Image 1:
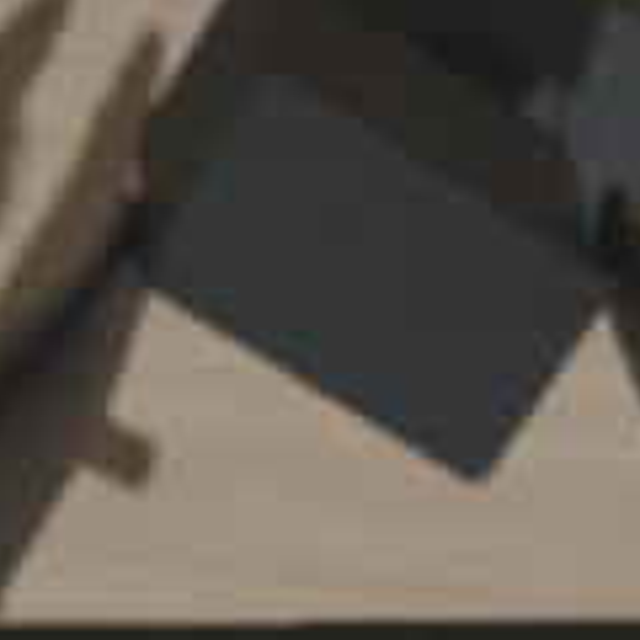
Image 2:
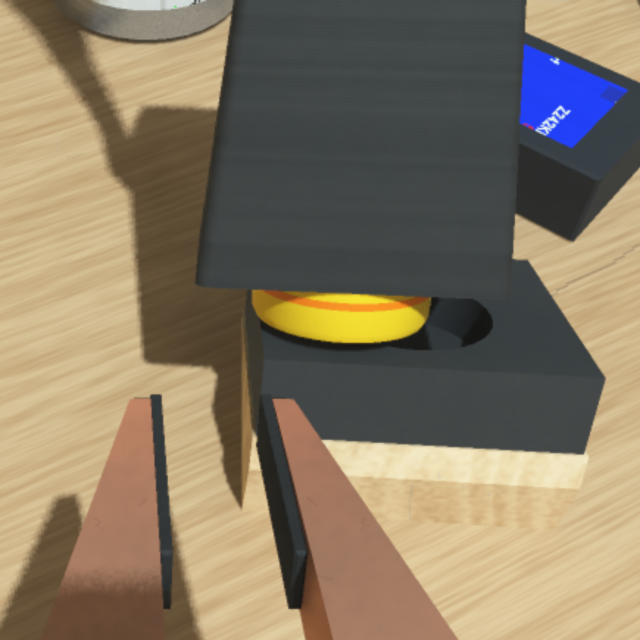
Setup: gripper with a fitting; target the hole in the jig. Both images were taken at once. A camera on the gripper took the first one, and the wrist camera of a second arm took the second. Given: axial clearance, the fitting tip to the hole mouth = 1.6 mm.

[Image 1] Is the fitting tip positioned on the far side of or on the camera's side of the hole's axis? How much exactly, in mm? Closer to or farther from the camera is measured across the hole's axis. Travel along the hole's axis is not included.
camera's side, 2.3 mm
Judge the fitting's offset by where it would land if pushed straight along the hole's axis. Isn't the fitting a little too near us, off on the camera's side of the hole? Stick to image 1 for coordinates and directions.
Yes
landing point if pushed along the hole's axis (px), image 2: (337, 322)
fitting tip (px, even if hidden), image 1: (351, 136)
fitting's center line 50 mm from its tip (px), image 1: (365, 216)
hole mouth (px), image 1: (453, 140)
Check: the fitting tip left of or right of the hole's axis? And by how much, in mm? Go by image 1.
left, 13.8 mm
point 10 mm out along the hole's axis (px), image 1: (457, 161)
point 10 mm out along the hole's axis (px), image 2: (412, 258)
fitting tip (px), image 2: (338, 313)
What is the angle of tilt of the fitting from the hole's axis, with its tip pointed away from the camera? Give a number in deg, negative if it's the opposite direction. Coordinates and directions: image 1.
6
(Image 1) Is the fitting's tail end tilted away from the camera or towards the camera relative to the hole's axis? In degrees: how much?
towards, 6°
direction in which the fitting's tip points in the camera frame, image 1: [-0.01, -0.18, 0.98]
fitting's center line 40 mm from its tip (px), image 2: (362, 74)
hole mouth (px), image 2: (403, 310)
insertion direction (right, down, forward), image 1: [0.03, -0.28, 0.96]
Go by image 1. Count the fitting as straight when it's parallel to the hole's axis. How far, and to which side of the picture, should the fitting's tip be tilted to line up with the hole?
3° to the right
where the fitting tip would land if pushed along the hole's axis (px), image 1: (351, 133)
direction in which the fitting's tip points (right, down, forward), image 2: [-0.01, 0.91, 0.41]
